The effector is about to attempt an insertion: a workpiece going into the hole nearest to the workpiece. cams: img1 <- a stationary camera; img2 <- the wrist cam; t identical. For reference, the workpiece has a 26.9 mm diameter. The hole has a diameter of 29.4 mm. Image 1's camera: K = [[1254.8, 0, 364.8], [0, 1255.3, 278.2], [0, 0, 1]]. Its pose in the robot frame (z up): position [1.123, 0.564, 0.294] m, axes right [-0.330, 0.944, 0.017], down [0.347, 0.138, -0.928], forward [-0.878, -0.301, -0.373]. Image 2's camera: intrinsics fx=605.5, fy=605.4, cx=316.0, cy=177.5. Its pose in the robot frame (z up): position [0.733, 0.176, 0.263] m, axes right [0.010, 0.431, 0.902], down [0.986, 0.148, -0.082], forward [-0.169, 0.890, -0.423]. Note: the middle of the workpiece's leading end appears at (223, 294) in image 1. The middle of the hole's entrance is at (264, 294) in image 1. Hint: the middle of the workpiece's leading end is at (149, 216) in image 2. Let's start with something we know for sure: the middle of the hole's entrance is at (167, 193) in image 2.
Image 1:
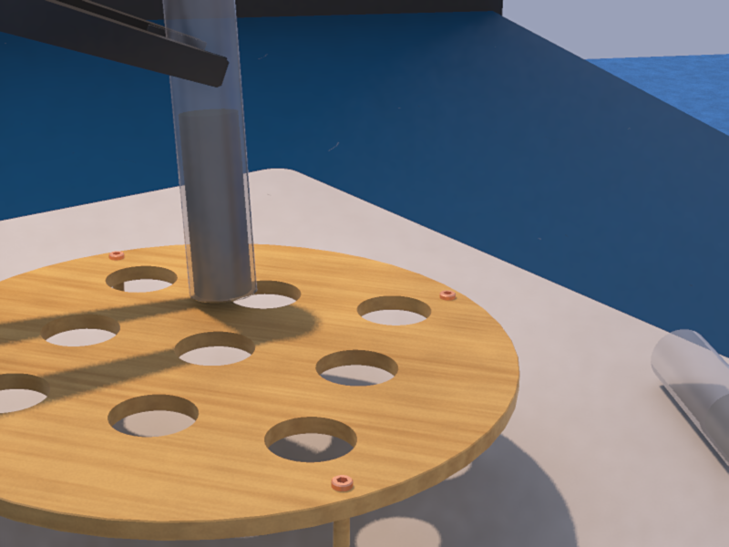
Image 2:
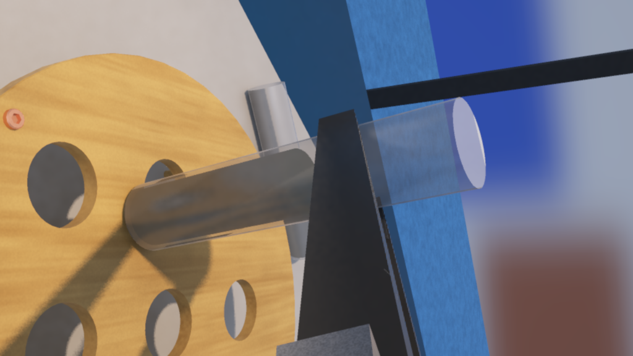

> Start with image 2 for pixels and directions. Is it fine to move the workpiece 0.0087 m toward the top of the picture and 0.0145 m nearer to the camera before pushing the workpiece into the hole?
Not yet. That move goes the wrong way. Swing the workpiece's back end 7° toward the bottom of the picture and 5° further from the camera, pivoting on its tip. Move the workpiece 0.0087 m toward the top of the picture and 0.0145 m further from the camera. Then guide it straight in.
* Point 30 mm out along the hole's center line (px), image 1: (263, 223)
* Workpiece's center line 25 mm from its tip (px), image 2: (197, 205)
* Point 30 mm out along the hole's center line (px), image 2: (228, 188)
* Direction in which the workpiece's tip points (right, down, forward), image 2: [-0.84, 0.20, 0.50]
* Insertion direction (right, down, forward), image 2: [-0.90, 0.08, 0.42]
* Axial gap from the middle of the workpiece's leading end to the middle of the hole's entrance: 0.0019 m
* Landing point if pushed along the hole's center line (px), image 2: (145, 217)
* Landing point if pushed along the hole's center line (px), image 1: (223, 299)
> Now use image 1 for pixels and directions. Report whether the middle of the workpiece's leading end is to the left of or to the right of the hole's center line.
Left
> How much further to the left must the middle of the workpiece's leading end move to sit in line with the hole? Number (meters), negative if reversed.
-0.0163
